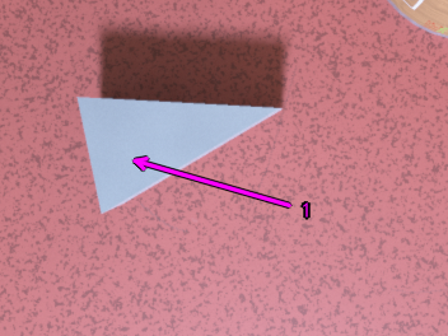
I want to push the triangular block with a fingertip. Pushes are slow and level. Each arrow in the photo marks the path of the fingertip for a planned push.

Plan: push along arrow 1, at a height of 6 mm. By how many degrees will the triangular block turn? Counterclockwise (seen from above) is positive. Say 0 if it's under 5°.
-31
